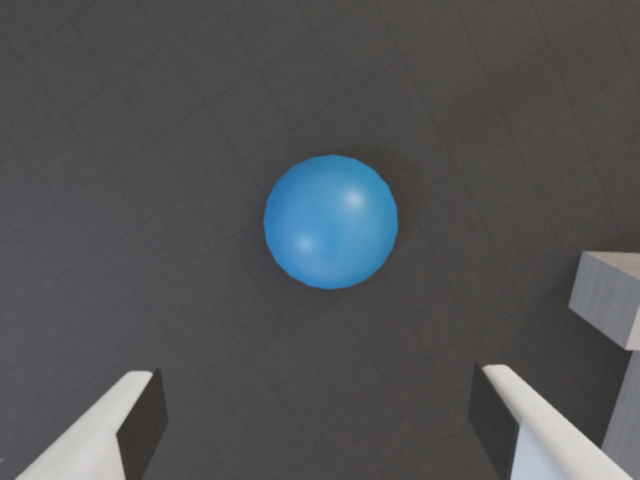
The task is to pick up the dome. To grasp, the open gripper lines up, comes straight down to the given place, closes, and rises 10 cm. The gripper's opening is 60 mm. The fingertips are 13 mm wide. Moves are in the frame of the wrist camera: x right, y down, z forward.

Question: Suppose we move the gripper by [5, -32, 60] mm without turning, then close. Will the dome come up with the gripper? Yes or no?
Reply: No

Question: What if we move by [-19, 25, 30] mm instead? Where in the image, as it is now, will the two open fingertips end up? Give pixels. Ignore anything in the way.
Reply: [140, 444] and [360, 440]

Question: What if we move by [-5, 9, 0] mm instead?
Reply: [137, 444] and [443, 438]
